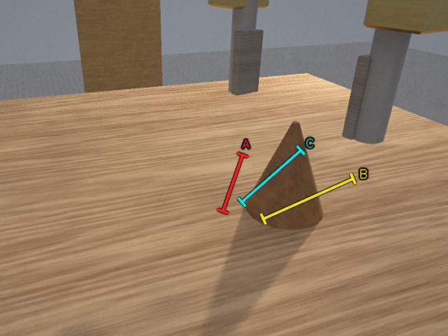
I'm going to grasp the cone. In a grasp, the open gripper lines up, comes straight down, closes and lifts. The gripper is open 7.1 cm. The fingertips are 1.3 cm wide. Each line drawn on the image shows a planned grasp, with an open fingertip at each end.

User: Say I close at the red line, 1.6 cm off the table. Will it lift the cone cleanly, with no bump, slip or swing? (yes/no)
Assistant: no
